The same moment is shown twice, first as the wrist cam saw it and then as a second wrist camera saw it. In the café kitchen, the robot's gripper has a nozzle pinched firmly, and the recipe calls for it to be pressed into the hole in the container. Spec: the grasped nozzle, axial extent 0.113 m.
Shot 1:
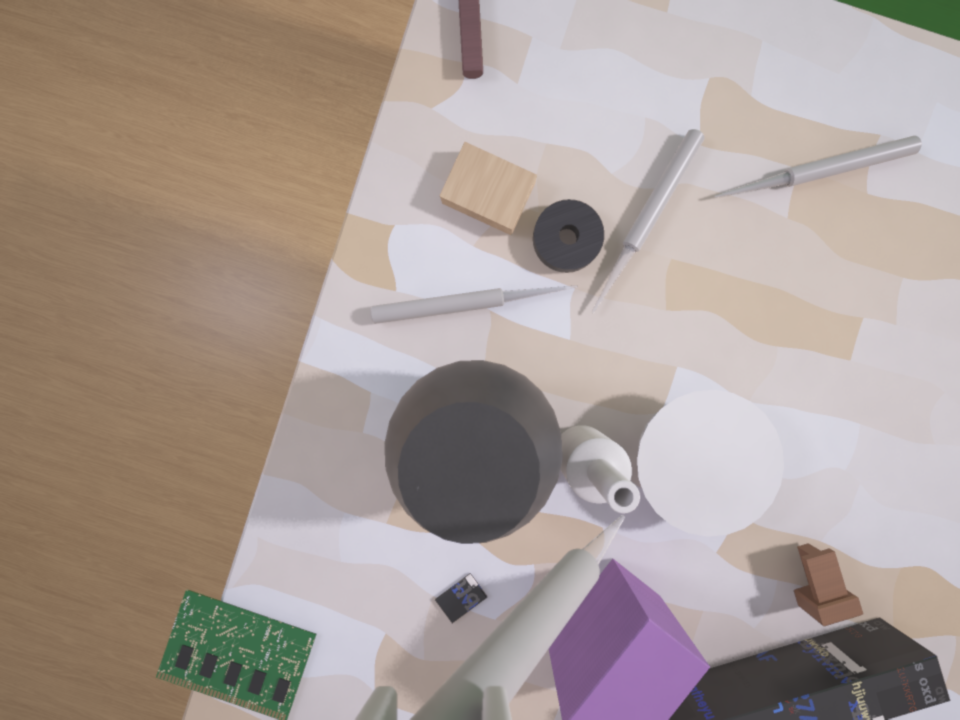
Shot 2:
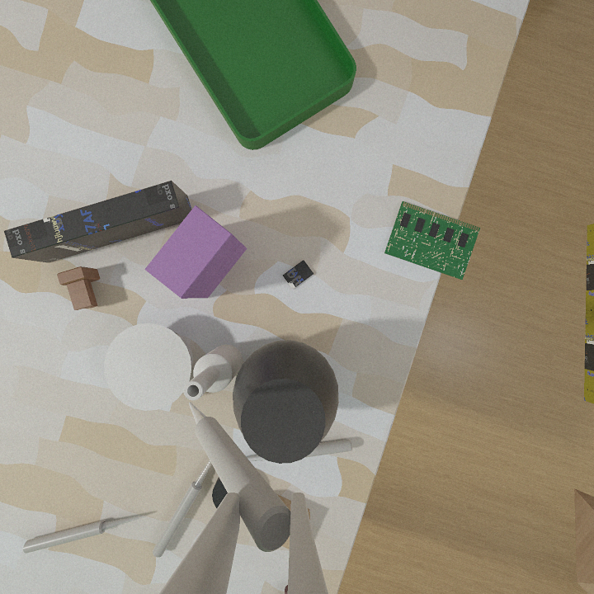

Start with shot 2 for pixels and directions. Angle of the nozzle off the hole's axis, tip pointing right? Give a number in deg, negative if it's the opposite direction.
-29
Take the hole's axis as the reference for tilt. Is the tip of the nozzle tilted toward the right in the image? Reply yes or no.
no
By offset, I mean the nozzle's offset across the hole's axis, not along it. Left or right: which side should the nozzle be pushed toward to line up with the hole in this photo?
left
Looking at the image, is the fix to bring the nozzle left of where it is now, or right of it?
The fix is to bring it left.
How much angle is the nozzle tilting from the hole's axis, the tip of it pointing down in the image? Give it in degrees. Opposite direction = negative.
3
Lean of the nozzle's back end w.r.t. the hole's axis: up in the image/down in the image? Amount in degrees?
3° up
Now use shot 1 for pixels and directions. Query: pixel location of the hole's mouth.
(623, 497)
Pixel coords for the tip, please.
(622, 516)
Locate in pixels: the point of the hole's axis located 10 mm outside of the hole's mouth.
(630, 504)
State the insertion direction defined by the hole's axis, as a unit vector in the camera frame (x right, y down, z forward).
[0.00, 0.00, 1.00]
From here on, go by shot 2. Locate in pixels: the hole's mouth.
(193, 390)
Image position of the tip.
(190, 403)
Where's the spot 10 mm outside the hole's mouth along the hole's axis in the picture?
(187, 396)
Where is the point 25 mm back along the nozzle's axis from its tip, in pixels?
(199, 416)
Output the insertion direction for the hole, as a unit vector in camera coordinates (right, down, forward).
[0.00, 0.00, 1.00]
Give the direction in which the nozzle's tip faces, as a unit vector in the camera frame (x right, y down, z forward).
[-0.48, 0.04, 0.87]
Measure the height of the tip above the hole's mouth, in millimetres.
23
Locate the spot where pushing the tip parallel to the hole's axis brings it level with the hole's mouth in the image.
(202, 390)
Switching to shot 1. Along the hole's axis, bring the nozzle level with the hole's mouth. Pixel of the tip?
(607, 497)
